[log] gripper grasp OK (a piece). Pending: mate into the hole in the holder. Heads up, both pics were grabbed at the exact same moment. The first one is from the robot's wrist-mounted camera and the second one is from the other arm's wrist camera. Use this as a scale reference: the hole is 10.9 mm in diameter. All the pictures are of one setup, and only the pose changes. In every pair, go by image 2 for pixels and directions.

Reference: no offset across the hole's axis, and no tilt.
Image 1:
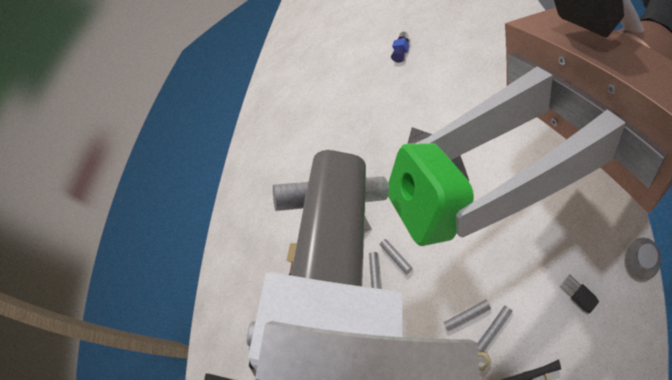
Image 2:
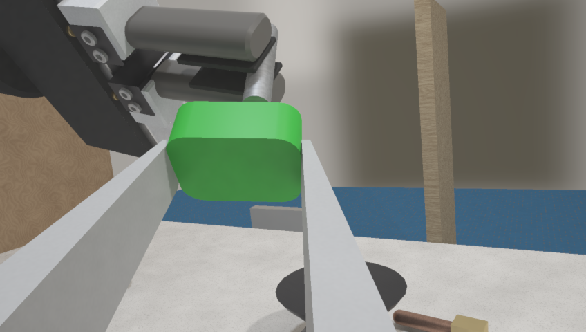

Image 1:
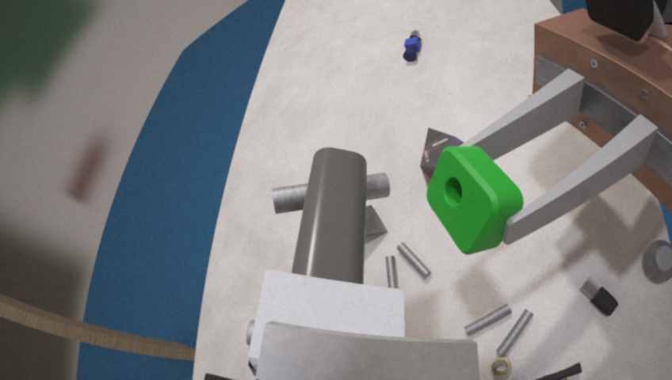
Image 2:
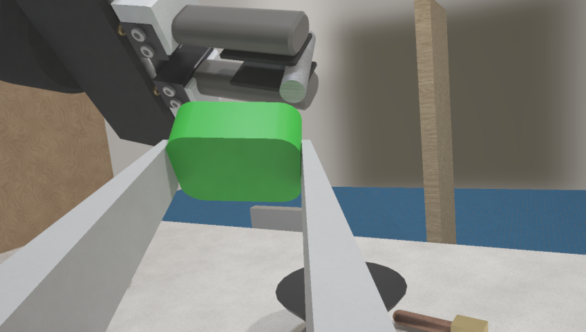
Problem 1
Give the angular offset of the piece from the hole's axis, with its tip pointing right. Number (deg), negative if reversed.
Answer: -6
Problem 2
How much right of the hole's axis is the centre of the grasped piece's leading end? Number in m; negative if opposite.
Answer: 0.0123

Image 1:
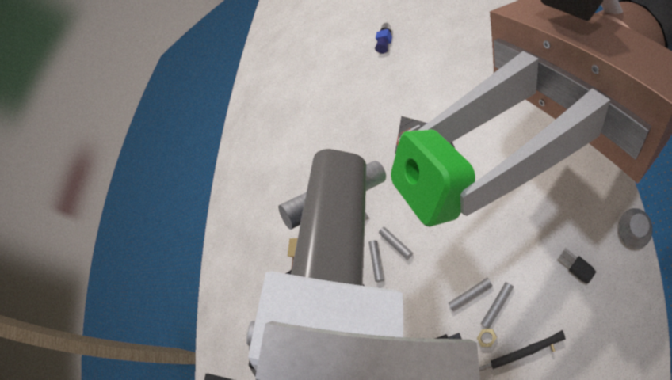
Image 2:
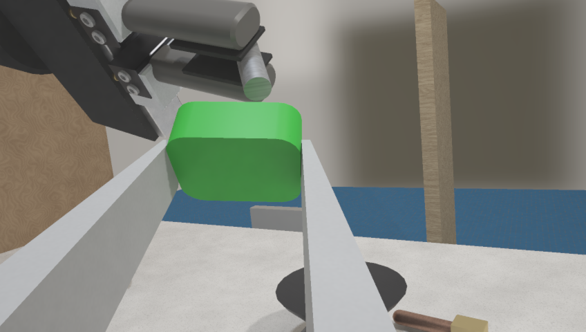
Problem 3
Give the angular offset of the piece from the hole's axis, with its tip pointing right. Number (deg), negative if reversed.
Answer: 14

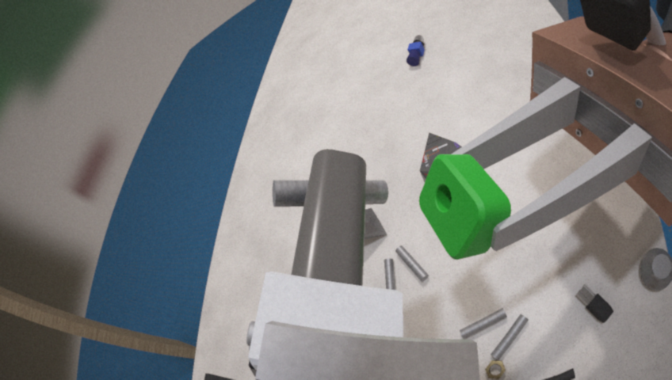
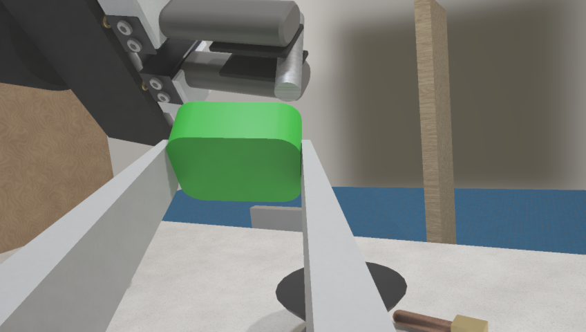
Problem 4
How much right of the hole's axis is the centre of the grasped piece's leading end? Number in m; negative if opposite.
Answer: 0.0105
